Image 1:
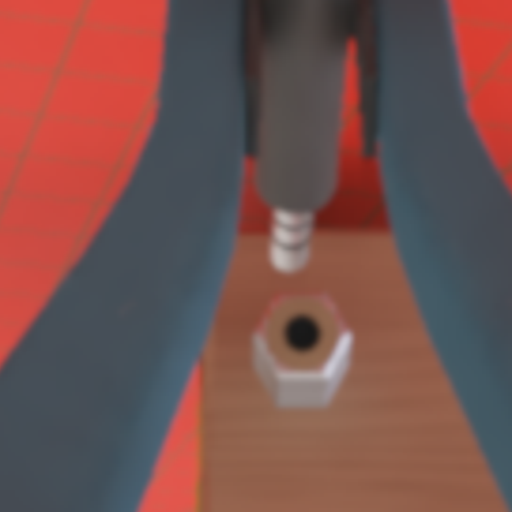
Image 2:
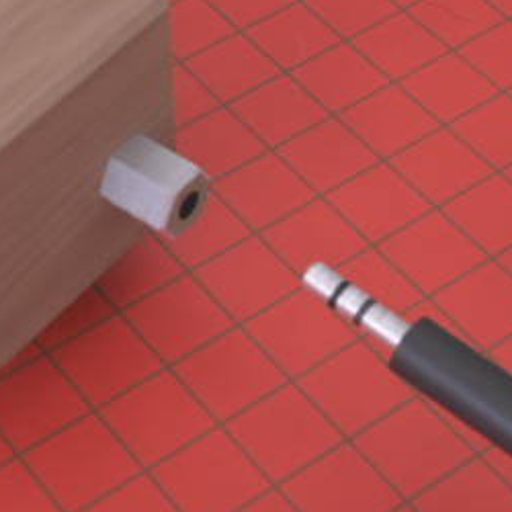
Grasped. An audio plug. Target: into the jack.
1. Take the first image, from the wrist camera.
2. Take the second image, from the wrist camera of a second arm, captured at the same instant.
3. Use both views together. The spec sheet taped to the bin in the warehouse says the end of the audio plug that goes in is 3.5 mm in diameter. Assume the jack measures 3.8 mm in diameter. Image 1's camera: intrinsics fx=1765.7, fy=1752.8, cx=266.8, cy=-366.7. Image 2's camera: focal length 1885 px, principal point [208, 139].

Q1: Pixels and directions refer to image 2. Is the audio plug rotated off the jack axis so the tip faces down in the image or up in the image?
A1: up
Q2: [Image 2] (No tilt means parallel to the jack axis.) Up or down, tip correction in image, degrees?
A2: Down 5.1°
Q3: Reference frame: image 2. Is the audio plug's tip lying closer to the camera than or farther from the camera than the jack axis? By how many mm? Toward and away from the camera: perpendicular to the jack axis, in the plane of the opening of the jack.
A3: 2.2 mm farther
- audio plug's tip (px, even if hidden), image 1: [289, 255]
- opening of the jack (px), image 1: [302, 333]
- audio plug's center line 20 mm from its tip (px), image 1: [297, 140]
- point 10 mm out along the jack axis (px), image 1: [303, 297]
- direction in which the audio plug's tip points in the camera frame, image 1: [-0.03, 0.73, 0.68]
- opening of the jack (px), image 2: [188, 205]
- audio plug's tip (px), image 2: [307, 272]
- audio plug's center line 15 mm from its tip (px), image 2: [415, 348]
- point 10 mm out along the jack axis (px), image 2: [257, 245]
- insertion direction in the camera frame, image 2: [-0.78, -0.43, 0.45]
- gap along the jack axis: 16.0 mm
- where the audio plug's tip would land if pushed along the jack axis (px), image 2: [196, 207]
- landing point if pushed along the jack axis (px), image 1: [287, 316]
